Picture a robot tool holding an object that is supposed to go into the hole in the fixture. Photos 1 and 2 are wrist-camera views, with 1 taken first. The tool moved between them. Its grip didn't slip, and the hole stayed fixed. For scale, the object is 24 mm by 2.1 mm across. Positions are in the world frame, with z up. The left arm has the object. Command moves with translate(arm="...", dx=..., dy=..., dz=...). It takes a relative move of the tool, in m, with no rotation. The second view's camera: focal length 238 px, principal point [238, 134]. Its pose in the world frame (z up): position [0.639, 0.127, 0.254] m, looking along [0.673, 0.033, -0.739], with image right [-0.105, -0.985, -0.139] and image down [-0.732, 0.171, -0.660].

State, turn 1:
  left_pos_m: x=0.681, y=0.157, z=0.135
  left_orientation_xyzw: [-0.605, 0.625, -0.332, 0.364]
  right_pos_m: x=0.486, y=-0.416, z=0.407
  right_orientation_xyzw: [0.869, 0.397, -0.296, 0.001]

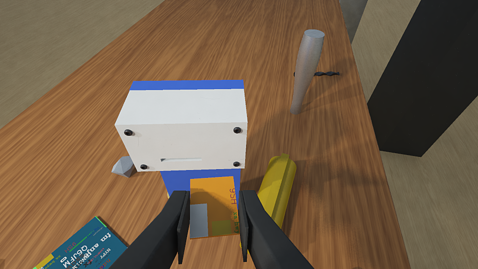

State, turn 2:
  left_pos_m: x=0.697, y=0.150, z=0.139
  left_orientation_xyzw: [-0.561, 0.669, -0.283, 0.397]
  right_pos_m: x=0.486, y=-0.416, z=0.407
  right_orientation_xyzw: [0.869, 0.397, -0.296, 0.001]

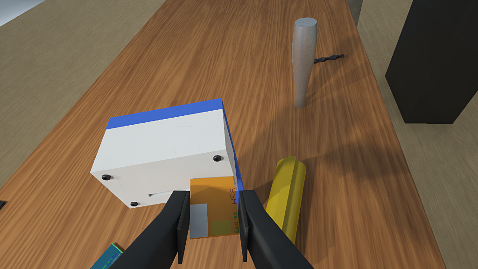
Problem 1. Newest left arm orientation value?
[-0.561, 0.669, -0.283, 0.397]
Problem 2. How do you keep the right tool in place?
translate(arm="right", dx=0.000, dy=0.000, dz=0.000)
